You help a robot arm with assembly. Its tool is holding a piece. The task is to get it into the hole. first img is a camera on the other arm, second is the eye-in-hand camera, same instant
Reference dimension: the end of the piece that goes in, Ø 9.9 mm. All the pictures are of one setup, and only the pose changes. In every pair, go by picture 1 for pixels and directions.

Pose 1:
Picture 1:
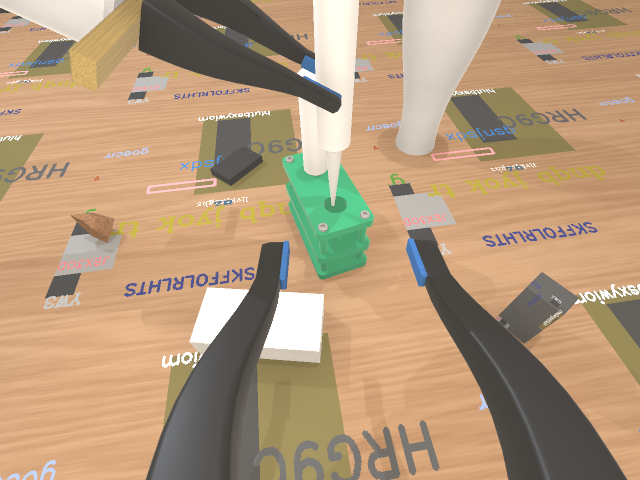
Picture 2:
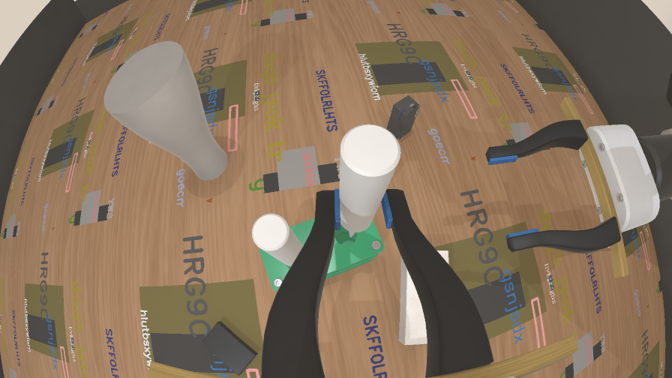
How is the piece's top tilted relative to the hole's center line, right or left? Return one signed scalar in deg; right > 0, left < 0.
0
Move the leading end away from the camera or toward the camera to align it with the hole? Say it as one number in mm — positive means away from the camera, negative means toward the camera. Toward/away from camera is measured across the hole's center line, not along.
3
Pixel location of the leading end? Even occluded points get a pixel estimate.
[332, 204]

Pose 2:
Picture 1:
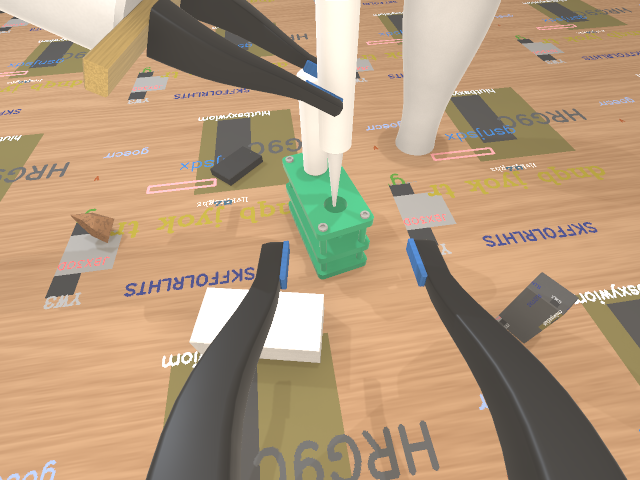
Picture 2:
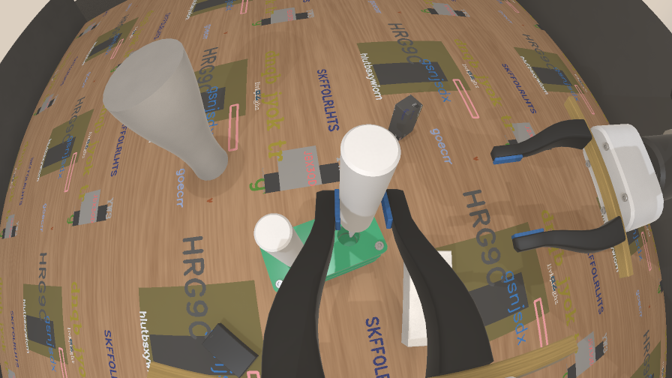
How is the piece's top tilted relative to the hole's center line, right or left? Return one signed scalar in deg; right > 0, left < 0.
0
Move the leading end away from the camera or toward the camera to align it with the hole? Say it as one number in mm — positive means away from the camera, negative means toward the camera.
2
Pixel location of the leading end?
[334, 205]

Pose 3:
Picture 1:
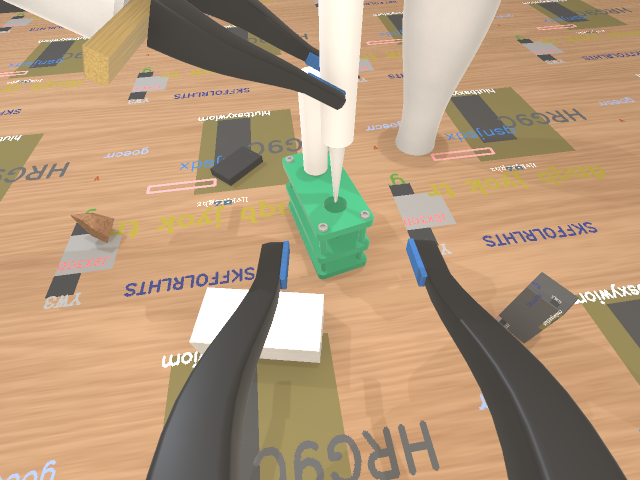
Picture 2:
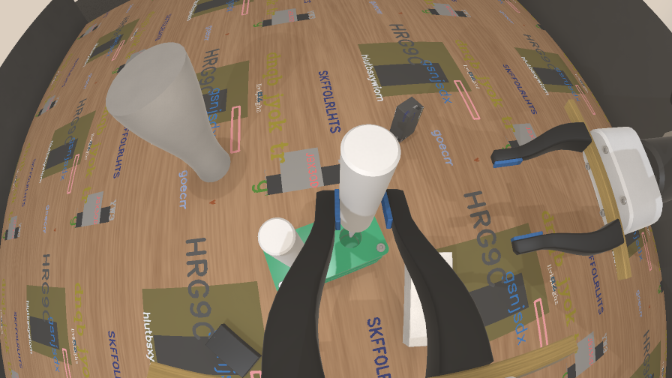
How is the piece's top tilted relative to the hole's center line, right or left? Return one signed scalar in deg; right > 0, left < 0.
0
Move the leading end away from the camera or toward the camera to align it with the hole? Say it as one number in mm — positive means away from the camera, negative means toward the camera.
0
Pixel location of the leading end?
[335, 201]

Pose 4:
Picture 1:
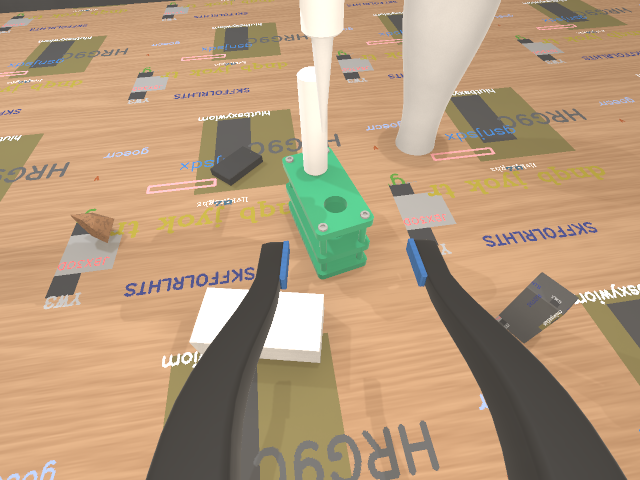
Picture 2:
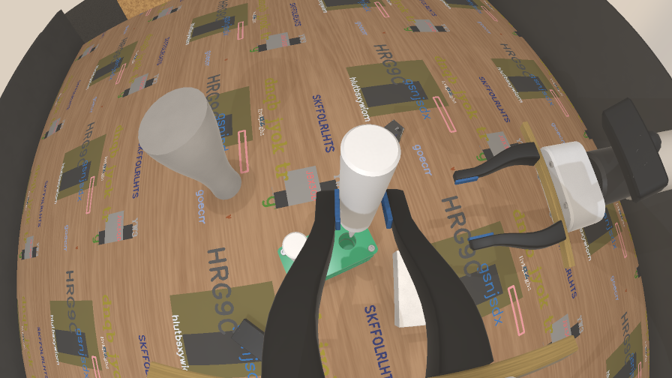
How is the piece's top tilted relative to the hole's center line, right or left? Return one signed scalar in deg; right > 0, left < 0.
0
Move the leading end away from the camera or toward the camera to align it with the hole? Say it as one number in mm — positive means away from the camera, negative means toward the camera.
0
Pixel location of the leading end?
[323, 131]

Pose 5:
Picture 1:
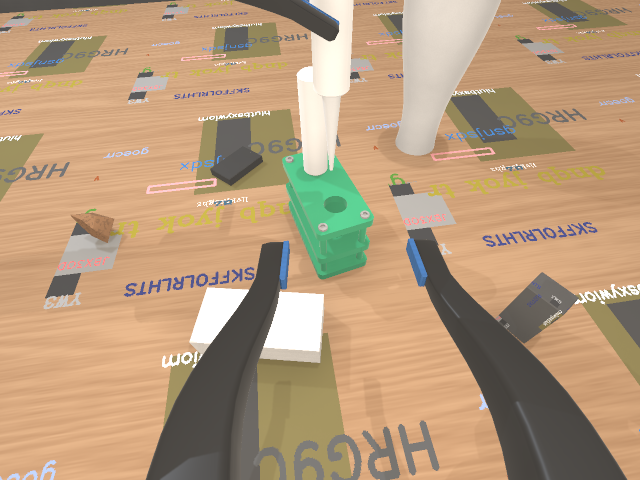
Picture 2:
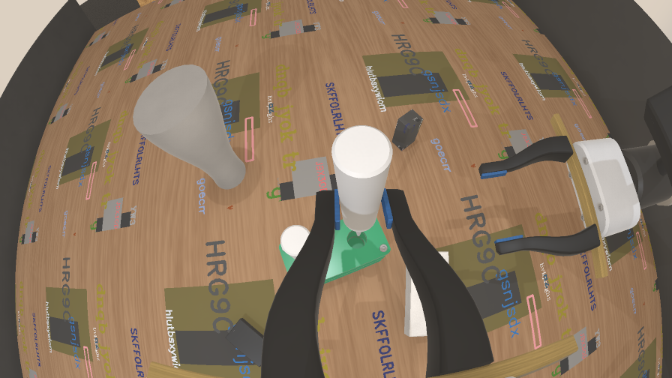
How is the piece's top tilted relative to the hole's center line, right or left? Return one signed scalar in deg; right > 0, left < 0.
0
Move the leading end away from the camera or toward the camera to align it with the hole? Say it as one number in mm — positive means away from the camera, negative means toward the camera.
0
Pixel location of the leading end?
[331, 169]
